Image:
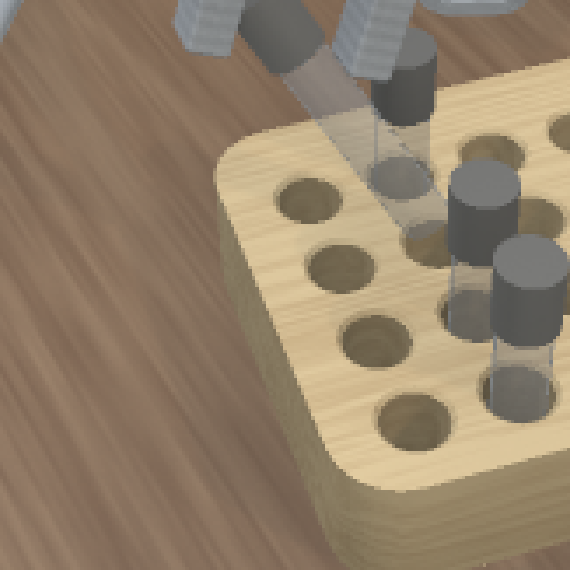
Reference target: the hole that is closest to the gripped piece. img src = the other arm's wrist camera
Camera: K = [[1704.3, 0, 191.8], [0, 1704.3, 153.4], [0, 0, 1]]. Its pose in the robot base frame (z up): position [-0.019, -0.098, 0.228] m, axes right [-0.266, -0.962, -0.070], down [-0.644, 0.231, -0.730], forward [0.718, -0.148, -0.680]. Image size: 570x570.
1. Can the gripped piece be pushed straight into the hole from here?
No. Tilt the gripped piece's top 34° right and 8° towards the camera, pivoting on its bottom. Move the gripped piece 1.6 mm right. Then slide it straight in.
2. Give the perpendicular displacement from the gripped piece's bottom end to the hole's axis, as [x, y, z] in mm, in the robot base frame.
[-1.3, -1.2, 0.0]
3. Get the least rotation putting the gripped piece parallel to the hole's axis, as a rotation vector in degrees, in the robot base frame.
[28, -20, 0]
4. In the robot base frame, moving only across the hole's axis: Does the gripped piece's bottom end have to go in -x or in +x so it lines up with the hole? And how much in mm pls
-x, 1.3 mm
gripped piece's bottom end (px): (428, 221)
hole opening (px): (437, 240)
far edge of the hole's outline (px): (438, 216)
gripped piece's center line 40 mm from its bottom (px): (289, 43)
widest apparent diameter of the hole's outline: 67 px
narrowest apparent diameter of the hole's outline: 48 px
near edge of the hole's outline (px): (436, 264)
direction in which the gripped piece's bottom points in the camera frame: [0.59, 0.70, 0.40]
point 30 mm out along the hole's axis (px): (442, 103)
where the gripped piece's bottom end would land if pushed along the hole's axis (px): (428, 237)
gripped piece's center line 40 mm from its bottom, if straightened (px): (435, 31)
